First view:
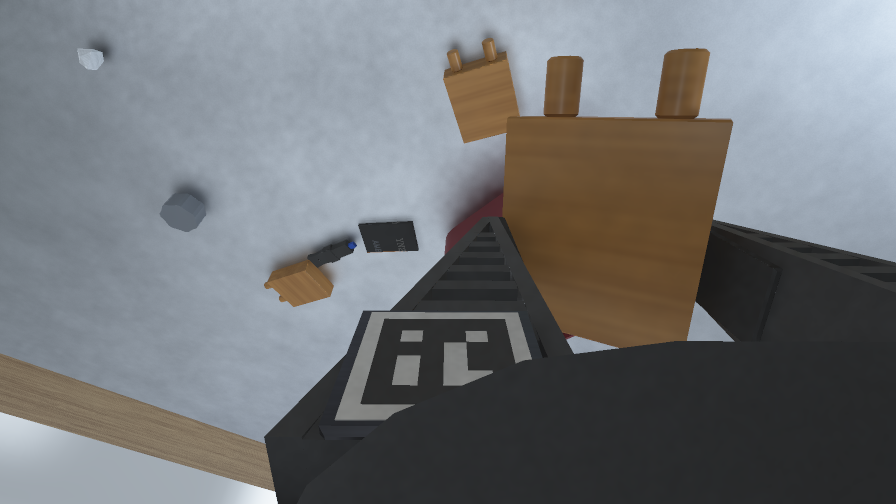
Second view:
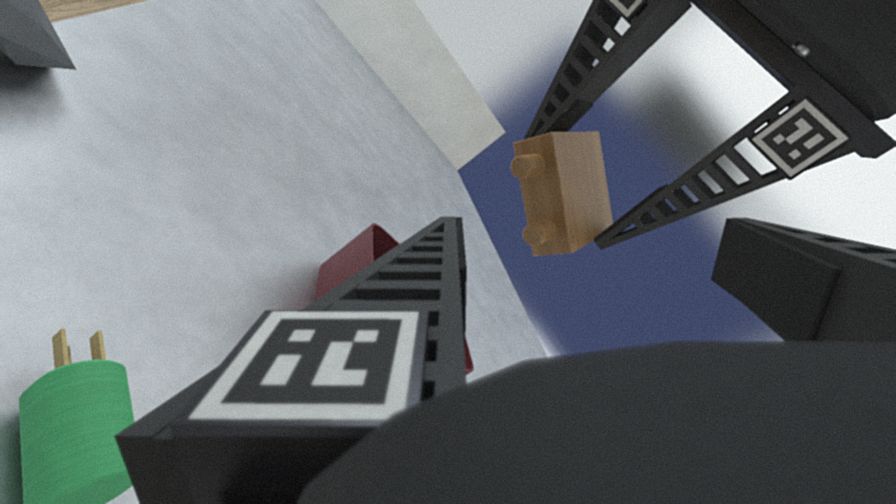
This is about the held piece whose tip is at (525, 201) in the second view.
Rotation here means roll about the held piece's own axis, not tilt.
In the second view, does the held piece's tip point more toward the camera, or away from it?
Toward
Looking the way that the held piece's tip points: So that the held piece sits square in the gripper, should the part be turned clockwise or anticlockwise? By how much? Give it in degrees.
Clockwise, 32°
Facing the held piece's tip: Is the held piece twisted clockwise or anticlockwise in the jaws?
Clockwise
